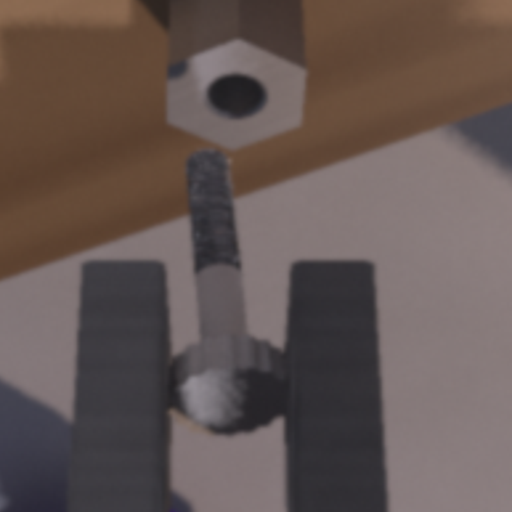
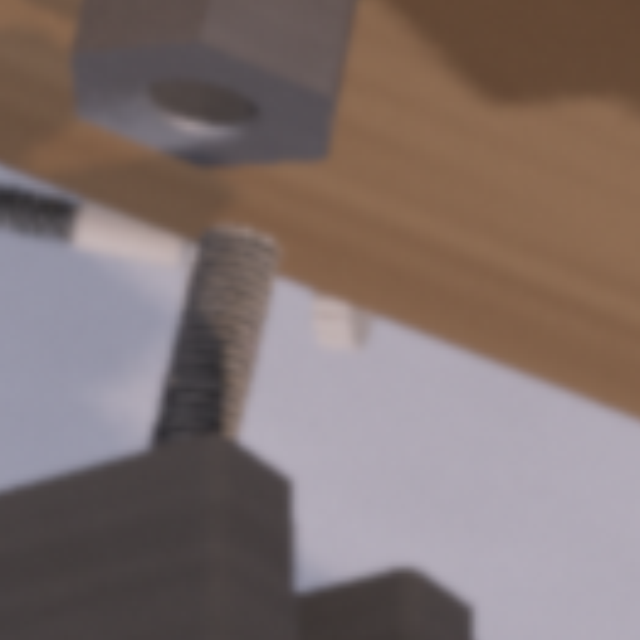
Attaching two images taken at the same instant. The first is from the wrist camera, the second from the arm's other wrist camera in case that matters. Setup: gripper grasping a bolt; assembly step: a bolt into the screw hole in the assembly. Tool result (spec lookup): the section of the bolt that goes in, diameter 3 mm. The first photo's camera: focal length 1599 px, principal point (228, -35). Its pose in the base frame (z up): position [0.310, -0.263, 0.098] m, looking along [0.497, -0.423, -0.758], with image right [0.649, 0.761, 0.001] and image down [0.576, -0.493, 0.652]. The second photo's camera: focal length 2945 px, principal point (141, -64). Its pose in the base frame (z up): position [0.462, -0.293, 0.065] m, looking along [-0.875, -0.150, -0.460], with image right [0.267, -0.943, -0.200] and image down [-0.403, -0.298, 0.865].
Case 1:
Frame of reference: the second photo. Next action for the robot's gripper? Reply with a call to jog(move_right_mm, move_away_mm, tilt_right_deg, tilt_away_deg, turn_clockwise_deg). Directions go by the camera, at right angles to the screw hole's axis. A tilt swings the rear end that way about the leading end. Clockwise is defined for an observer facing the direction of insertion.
jog(-2.3, -0.6, 2, 5, 0)
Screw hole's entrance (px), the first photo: (235, 96)
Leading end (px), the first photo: (207, 162)
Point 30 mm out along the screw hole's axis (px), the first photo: (237, 499)
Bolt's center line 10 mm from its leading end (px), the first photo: (219, 286)
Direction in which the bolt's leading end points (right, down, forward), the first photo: [-0.08, -0.67, 0.74]
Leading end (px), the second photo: (240, 244)
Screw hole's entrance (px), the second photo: (200, 107)
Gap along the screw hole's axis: 0.46 cm
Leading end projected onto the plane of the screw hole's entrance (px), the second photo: (264, 128)
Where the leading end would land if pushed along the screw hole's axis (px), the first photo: (207, 112)
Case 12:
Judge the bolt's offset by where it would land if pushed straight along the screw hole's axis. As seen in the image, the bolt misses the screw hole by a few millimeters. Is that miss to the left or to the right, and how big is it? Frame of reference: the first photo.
To the left, 1.9 mm
